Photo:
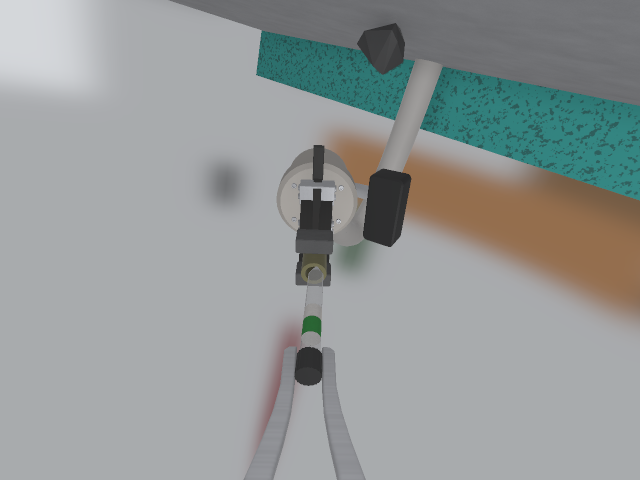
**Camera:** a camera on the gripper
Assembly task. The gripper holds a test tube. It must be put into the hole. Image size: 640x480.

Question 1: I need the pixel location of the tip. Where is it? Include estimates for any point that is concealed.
(316, 268)
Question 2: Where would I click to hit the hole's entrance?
(313, 273)
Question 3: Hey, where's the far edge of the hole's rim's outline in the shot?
(313, 280)
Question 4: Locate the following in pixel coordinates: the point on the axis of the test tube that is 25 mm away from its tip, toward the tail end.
(314, 294)
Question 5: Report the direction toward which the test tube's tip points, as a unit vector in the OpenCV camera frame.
[0.03, -0.48, 0.88]
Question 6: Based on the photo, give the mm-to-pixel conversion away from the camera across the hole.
1.3
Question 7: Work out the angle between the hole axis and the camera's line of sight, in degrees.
36.0
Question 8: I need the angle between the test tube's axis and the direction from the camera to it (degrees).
33.8
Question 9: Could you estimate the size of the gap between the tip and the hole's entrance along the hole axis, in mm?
12
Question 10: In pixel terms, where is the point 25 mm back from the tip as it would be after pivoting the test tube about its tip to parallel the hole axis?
(315, 295)
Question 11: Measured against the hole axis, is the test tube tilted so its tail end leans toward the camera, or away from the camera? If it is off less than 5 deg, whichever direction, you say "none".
none
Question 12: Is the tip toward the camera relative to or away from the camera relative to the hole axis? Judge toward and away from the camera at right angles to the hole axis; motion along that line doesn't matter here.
toward
